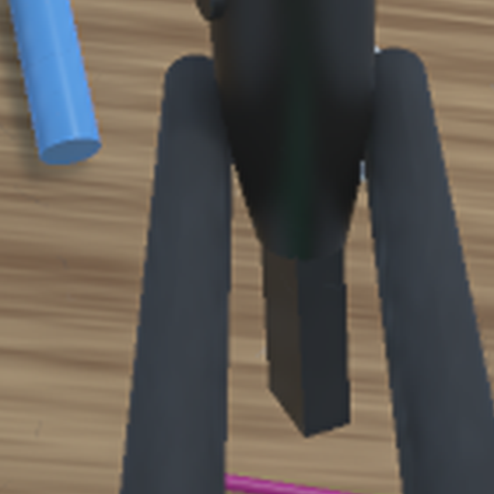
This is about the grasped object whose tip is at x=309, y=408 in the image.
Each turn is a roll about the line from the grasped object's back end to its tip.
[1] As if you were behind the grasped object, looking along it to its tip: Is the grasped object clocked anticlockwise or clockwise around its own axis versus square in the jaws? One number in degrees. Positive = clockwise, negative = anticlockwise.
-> -24
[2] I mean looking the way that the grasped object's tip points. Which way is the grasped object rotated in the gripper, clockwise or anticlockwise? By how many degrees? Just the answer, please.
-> 24° anticlockwise
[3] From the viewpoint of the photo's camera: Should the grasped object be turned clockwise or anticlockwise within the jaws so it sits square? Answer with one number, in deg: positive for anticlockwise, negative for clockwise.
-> -24
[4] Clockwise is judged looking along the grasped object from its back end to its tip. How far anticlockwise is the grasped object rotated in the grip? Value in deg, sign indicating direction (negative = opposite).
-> 24
